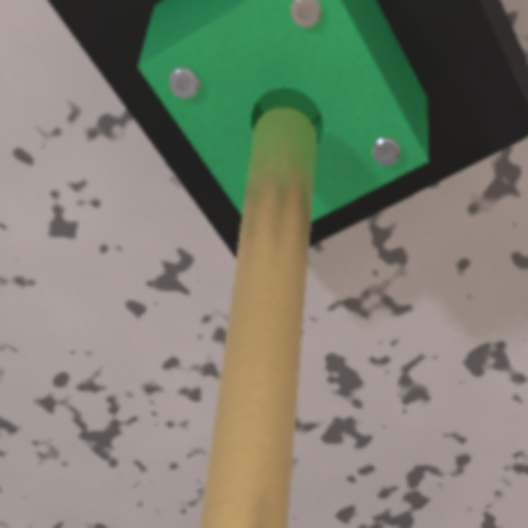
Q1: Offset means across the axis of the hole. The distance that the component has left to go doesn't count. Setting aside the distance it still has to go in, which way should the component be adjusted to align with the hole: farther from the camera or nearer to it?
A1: Farther
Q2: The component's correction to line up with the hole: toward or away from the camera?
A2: Away
